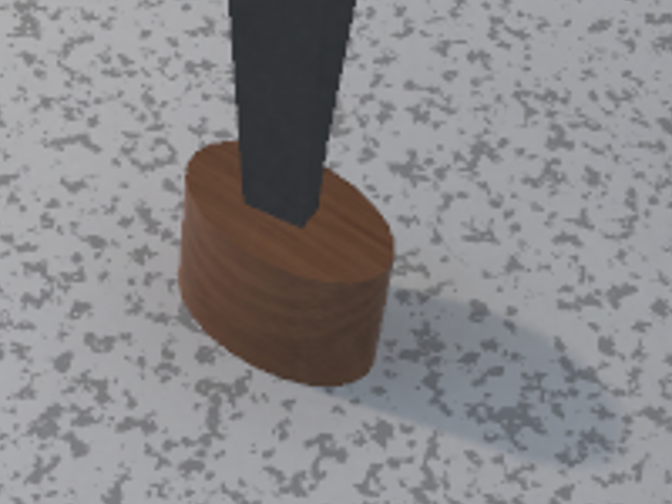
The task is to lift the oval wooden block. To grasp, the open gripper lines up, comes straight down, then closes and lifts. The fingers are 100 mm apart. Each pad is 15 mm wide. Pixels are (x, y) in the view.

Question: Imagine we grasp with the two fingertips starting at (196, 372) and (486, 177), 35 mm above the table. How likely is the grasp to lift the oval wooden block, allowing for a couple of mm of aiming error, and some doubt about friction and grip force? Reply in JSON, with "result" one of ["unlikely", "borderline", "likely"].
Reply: {"result": "likely"}
